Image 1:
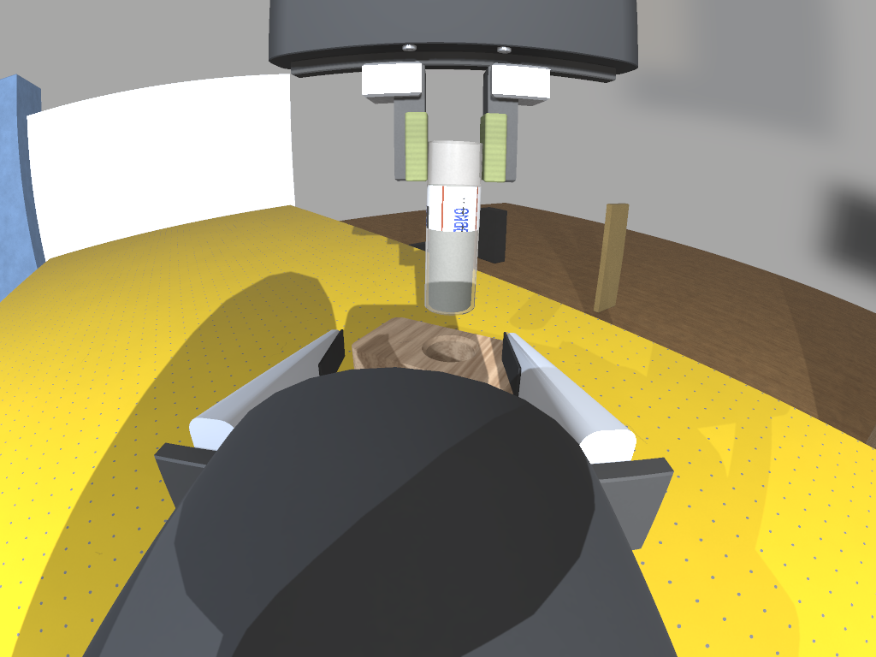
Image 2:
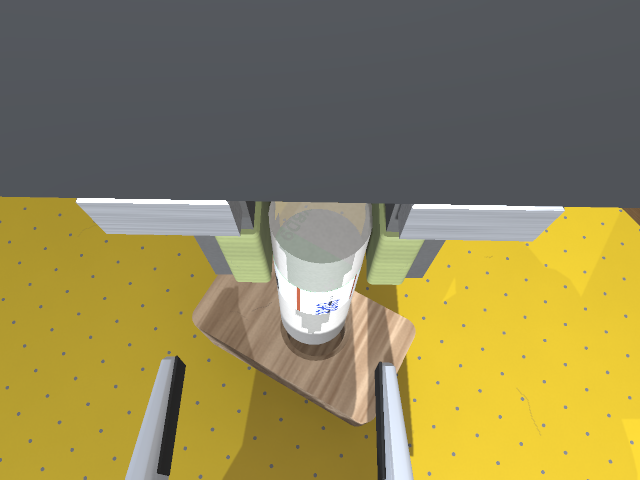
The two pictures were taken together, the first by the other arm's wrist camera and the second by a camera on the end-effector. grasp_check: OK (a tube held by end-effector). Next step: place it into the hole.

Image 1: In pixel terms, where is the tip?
(449, 307)
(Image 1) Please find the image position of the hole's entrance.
(450, 347)
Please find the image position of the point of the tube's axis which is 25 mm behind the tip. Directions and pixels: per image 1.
(451, 250)
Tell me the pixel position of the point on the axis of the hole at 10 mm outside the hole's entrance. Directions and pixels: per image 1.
(450, 327)
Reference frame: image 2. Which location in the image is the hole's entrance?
(315, 324)
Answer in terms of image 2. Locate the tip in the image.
(313, 313)
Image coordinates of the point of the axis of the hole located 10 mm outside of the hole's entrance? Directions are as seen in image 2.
(315, 318)
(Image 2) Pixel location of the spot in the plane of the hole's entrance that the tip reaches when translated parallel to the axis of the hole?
(313, 326)
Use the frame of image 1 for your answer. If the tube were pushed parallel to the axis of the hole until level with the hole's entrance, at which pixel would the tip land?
(448, 348)
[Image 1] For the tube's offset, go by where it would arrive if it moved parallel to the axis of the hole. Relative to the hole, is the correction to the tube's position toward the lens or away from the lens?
Away from the lens
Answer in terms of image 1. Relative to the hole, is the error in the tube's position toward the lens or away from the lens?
Toward the lens
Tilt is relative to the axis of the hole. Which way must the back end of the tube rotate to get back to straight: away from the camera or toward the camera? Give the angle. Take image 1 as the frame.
Toward the camera, 2°
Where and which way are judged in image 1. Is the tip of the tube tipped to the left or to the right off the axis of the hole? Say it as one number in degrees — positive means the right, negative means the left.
-1
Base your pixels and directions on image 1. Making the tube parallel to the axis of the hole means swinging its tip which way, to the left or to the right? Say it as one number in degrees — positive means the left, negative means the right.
-1
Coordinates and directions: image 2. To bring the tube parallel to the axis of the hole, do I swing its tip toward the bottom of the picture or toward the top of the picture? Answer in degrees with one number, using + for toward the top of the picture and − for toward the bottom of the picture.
2
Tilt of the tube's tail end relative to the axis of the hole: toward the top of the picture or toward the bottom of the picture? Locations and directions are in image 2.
up
